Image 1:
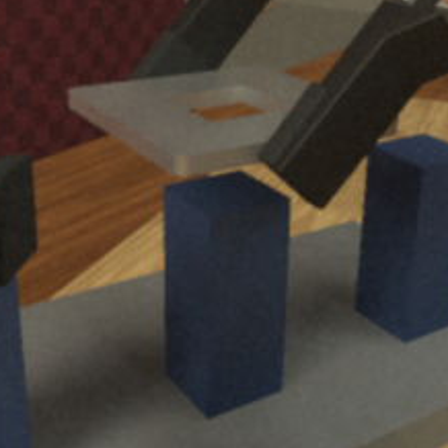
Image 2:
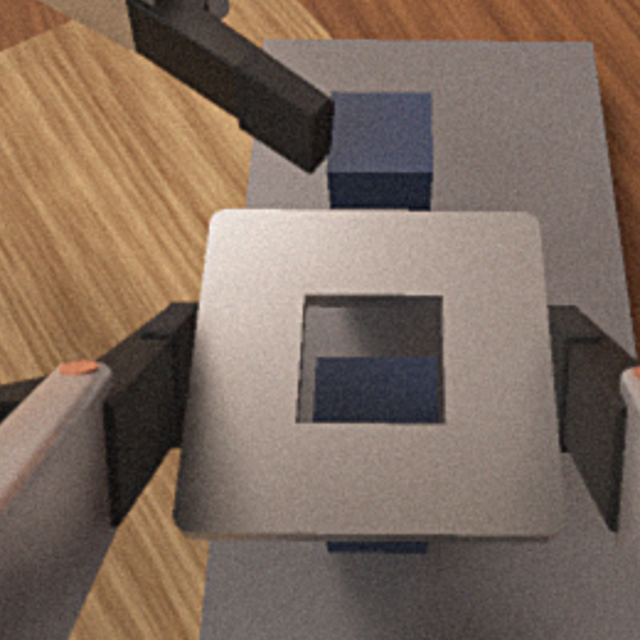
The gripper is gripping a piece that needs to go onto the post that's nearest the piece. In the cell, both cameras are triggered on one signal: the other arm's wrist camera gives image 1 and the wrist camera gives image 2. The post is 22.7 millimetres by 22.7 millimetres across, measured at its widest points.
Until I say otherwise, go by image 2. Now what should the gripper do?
It's lined up and straight, so slide it straight on.
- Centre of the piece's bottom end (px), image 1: [228, 120]
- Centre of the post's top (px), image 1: [226, 191]
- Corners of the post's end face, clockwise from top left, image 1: [163, 185], [240, 169], [291, 198], [209, 217]
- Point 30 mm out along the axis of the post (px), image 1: [228, 71]
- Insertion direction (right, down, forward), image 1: [-0.03, 0.94, 0.35]
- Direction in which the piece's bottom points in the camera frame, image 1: [-0.03, 0.94, 0.35]
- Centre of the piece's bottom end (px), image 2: [372, 368]
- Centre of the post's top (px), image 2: [375, 412]
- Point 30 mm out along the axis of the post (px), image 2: [373, 335]
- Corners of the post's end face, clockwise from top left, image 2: [316, 356], [436, 357], [438, 472], [309, 471]
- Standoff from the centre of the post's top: 18 mm
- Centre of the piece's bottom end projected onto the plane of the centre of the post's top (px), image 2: [374, 412]
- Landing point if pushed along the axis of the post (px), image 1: [226, 191]
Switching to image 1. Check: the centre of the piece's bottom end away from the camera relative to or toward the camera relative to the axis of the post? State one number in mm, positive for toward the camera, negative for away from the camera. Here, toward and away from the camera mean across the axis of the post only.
0
